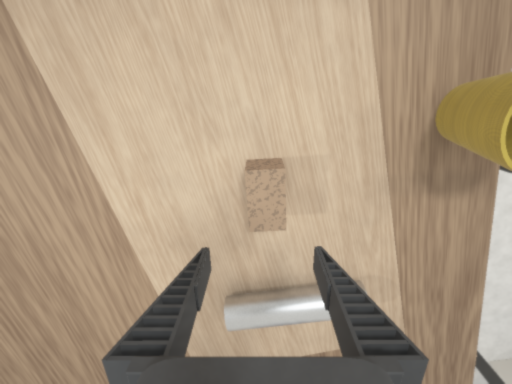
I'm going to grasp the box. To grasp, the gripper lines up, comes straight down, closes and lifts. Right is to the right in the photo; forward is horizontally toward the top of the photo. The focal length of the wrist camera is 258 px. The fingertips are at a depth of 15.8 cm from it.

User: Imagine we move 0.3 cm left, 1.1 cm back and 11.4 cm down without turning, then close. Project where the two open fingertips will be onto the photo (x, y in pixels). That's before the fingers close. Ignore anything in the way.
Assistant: (227, 202) and (288, 201)

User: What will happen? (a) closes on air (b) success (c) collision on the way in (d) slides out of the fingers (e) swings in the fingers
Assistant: b
